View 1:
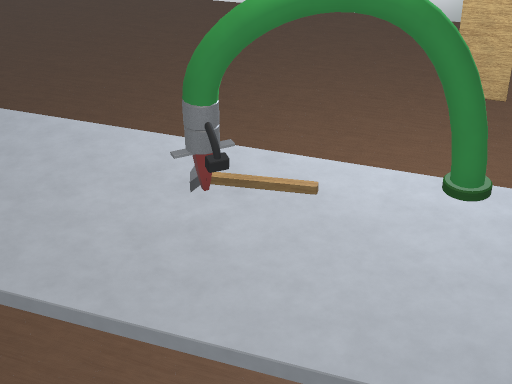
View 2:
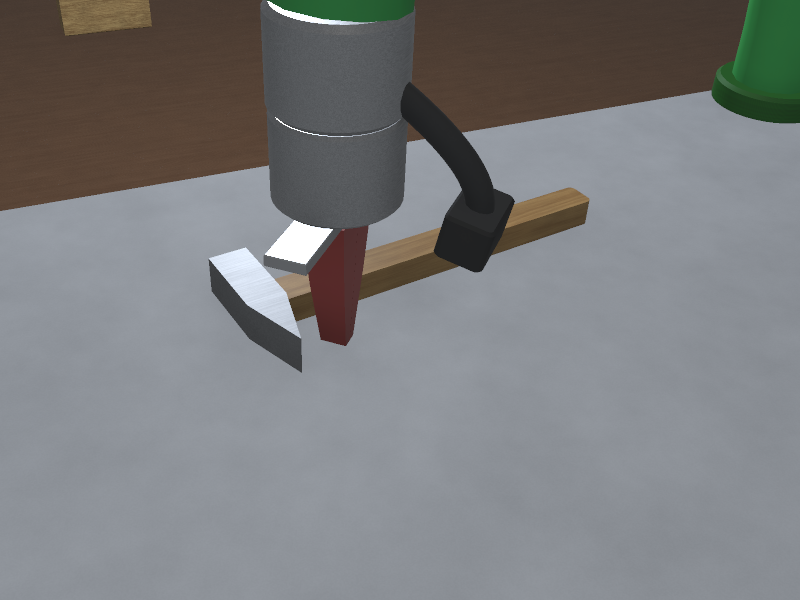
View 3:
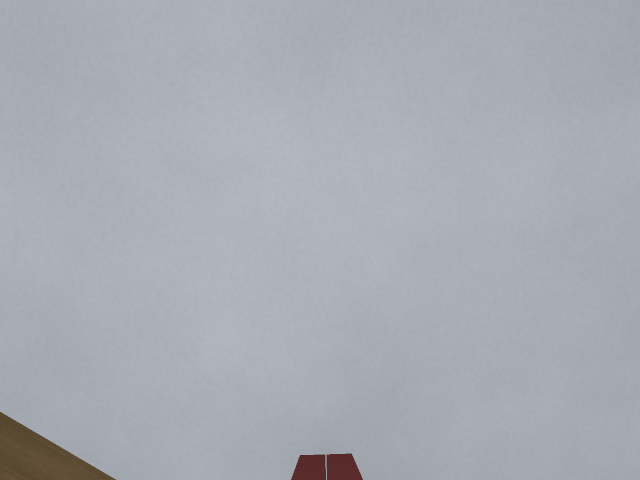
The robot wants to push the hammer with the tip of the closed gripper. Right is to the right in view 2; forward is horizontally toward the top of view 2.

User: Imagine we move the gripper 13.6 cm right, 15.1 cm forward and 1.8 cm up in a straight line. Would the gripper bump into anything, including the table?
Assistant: Yes.
